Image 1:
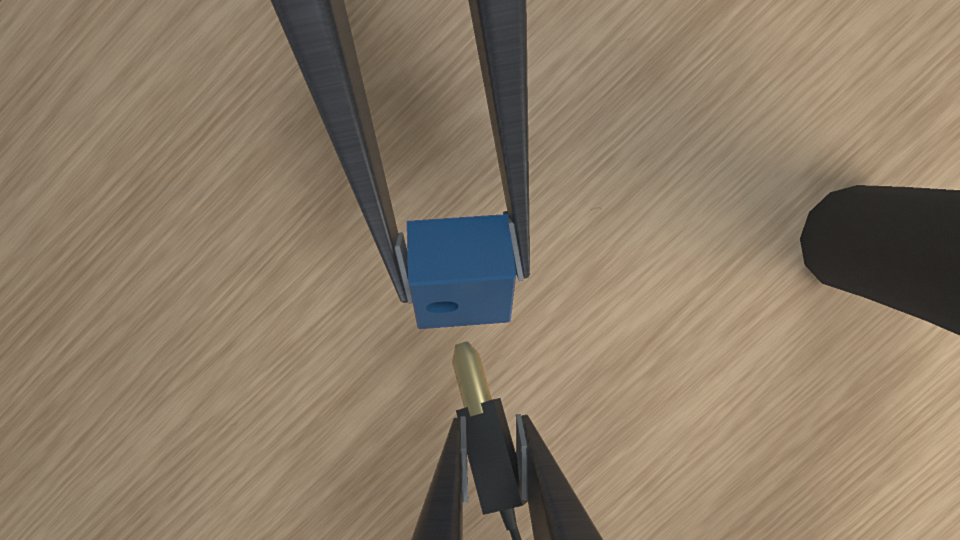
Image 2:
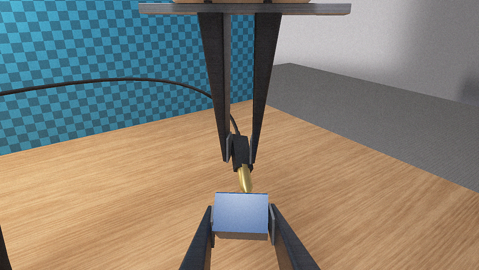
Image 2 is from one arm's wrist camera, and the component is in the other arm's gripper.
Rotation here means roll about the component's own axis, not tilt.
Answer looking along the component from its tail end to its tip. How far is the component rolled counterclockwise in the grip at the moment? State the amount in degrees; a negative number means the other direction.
23.8
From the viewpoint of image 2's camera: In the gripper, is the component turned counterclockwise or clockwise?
clockwise
